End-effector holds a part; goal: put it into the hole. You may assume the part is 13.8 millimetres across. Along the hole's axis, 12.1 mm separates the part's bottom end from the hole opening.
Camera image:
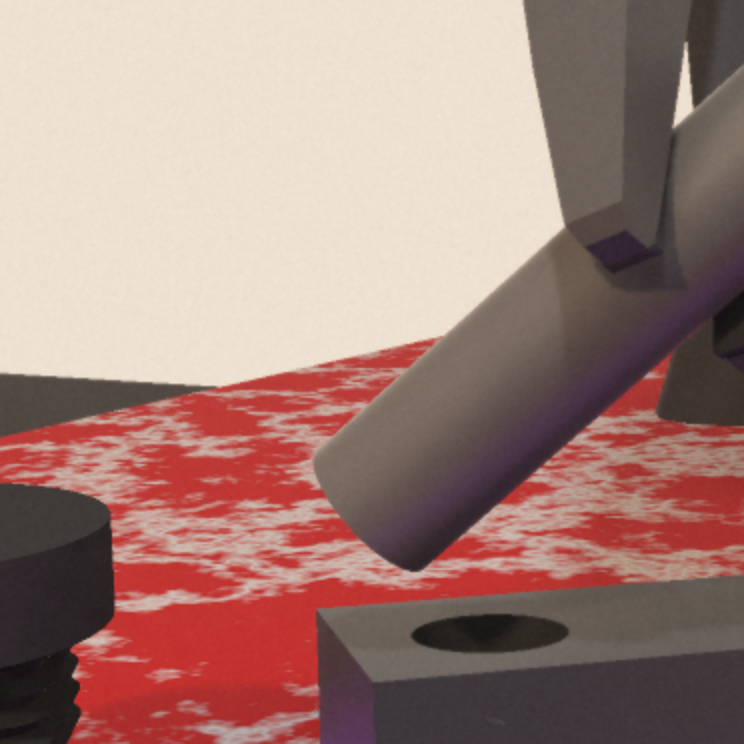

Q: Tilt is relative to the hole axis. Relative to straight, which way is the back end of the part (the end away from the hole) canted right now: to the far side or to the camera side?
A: Camera side
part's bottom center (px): [371, 509]

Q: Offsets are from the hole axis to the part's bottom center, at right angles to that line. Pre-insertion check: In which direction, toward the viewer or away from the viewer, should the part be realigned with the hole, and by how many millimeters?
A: Away from the viewer, 2.8 mm

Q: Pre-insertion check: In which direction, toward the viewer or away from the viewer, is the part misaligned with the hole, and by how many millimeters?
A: Toward the viewer, 2.8 mm

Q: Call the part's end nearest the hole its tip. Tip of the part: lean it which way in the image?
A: Right

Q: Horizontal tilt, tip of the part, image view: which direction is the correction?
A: Right
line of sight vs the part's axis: 70 degrees
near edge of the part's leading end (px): [357, 536]
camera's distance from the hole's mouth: 20.7 cm
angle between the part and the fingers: 64 degrees
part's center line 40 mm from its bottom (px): [713, 205]
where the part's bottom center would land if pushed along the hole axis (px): [375, 644]
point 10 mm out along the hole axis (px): [488, 523]
